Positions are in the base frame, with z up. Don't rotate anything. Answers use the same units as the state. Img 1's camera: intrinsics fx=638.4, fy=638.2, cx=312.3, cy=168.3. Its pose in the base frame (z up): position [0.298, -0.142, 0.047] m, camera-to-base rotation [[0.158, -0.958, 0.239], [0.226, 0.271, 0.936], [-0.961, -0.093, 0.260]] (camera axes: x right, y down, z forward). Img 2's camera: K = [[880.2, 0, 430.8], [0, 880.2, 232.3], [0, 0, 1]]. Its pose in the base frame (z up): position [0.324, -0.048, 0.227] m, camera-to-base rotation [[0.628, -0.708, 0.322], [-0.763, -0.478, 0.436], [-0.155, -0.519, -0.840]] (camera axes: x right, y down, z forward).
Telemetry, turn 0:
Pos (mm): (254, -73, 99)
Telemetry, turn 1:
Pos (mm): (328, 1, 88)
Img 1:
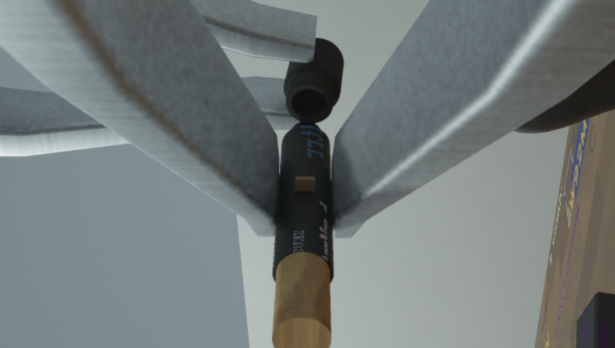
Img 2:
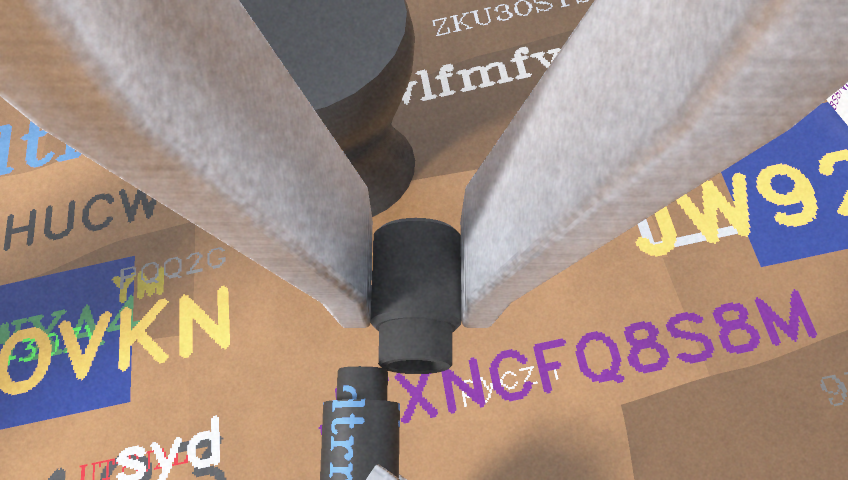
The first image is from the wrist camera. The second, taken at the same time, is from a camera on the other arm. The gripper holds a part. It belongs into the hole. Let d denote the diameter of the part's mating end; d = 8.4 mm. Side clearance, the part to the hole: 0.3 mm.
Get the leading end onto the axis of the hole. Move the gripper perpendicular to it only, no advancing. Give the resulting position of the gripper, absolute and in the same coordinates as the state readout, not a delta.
(333, -6, 87)
